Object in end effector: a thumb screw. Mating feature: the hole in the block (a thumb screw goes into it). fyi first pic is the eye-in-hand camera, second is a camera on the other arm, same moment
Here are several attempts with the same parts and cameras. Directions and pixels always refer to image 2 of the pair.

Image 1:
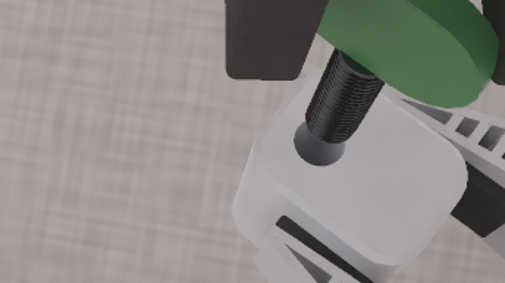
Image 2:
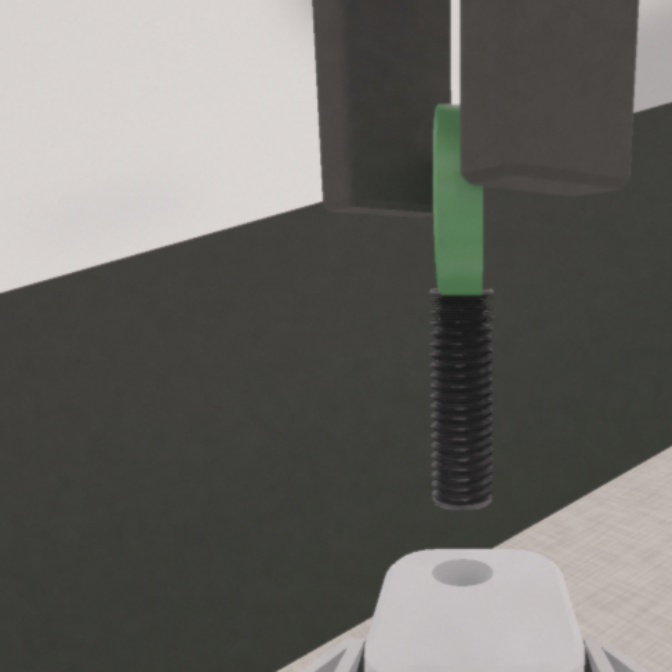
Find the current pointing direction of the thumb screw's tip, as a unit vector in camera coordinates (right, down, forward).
[0.00, 0.97, 0.23]

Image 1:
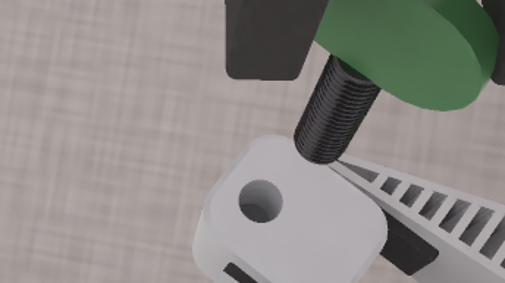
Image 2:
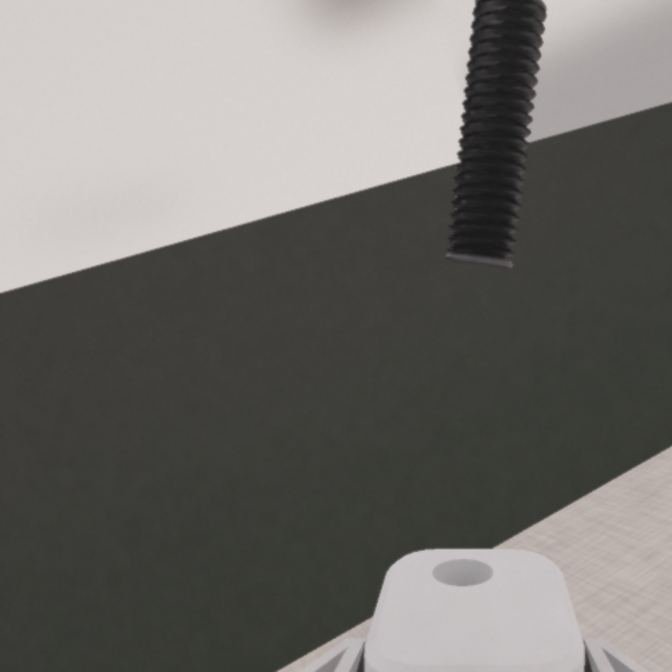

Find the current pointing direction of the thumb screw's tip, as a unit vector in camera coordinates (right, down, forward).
[-0.13, 0.97, 0.20]

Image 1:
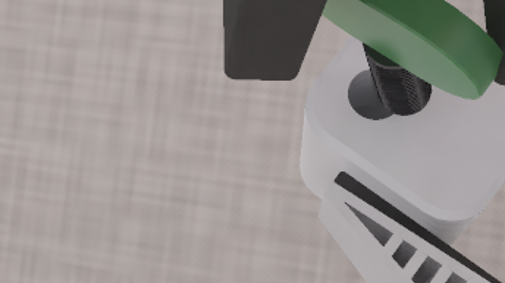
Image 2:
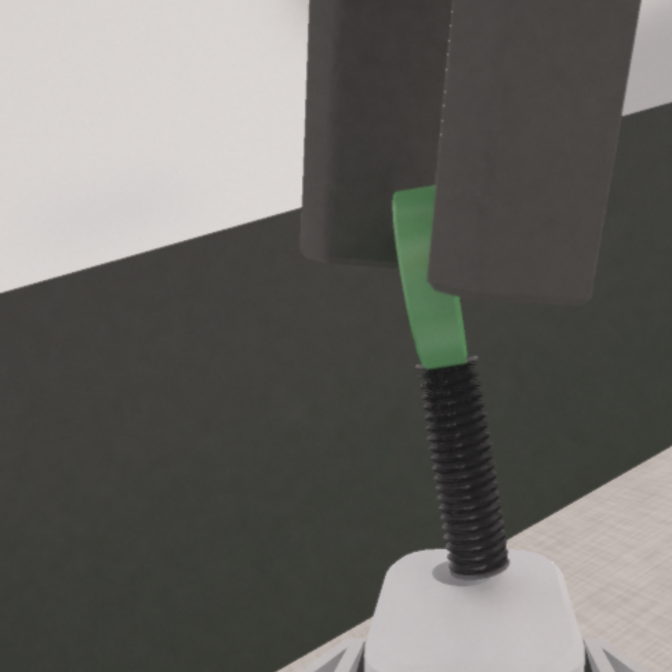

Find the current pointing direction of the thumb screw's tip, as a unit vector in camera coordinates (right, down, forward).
[0.15, 0.98, 0.14]
